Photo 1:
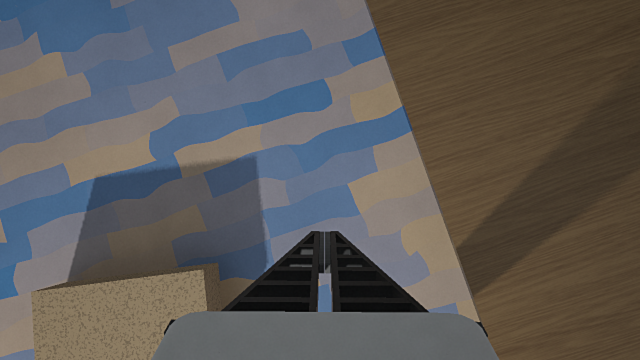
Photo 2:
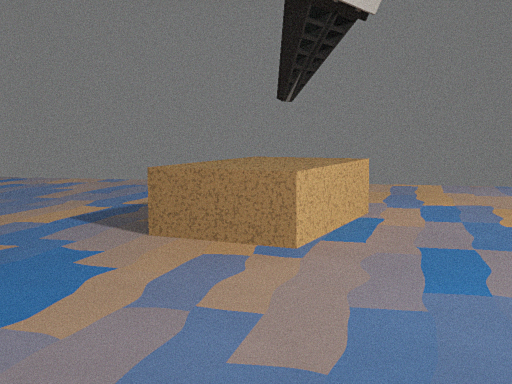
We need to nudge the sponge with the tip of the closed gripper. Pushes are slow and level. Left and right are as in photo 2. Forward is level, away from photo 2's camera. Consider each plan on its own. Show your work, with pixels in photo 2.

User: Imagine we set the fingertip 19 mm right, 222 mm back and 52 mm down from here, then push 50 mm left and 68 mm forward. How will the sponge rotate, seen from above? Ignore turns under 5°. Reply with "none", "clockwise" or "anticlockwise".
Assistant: Center of mass: (271, 192)
Path: (383, 236) to (230, 207)
Looking along the push, its line passes 29 mm left of the center of mass.
Pushing on the left turns it clockwise.
Answer: clockwise

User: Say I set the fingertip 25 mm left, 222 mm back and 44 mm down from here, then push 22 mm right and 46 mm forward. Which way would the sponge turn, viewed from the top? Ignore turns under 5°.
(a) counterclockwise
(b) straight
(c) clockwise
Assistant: Center of mass: (271, 192)
Path: (236, 208) to (298, 192)
Looking along the push, its line passes 28 mm right of the center of mass.
Pushing on the right turns it counterclockwise.
Answer: a

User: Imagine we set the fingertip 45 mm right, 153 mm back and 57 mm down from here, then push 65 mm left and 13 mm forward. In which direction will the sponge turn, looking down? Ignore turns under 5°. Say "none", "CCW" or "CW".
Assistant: Center of mass: (271, 192)
Path: (406, 216) to (254, 213)
Looking along the push, its line passes 12 mm left of the center of mass.
Pushing on the left turns it clockwise.
Answer: CW

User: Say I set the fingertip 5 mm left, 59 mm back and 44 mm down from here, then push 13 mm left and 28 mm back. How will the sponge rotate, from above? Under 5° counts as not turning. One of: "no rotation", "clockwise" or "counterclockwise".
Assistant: Center of mass: (271, 192)
Path: (280, 171) to (257, 175)
Looking along the push, its line passes 24 mm right of the center of mass.
Pushing on the right turns it counterclockwise.
Answer: counterclockwise

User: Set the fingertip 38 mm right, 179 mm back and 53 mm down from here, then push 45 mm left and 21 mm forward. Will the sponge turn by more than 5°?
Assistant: Center of mass: (271, 192)
Path: (407, 216) to (287, 209)
Looking along the push, its line passes 22 mm left of the center of mass.
Pushing on the left turns it clockwise.
Answer: Yes.
